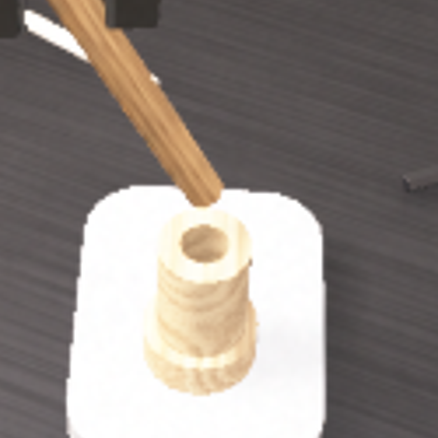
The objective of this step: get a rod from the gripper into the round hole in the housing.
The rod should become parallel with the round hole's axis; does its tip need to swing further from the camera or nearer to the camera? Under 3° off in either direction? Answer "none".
Nearer
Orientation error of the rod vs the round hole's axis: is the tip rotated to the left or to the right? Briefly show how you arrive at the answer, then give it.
Tip at (205, 192)
30 mm back along its center line: (127, 77)
If it were straight, that would be at (212, 48)
The difference has a component of 83.8 px to the left
At about 7.4 px/mm, that's 83.8 / 7.4 = 11.3 mm
Its top leans asin(11.3 / 30) = 22° that way, so its tip points to the right
Answer: Right
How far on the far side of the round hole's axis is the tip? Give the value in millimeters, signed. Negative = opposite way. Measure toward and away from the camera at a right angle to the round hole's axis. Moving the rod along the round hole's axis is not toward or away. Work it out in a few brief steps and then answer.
Tip at (205, 192), round hole at (204, 243)
Gap along the axis ≈ 8.6 mm
Pushed straight in, it lands at (203, 229)
Its miss has a component of 14.8 px further from the camera
Scale that way ≈ 5.1 px/mm
Offset = 14.8 / 5.1 = 2.9 mm
Answer: 2.9
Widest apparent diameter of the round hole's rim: 50 px
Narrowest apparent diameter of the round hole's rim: 39 px
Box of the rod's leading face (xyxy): [187, 176, 223, 209]
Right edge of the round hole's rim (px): (229, 245)
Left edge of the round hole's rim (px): (179, 242)
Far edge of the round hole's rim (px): (205, 224)
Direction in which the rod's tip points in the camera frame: [0.40, 0.50, 0.77]
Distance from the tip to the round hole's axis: 2.9 mm
